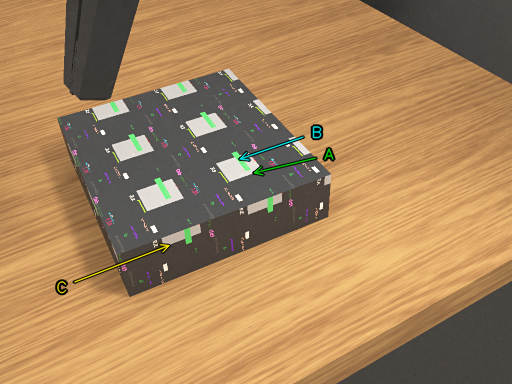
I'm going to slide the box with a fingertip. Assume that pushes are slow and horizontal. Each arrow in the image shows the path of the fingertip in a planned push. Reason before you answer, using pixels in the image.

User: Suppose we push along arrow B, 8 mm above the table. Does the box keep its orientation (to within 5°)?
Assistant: Center of mass: (186, 165)
Path: (303, 137) to (240, 158)
The line of the push goes through the center of mass.
That leaves almost no lever to turn it.
Answer: Yes
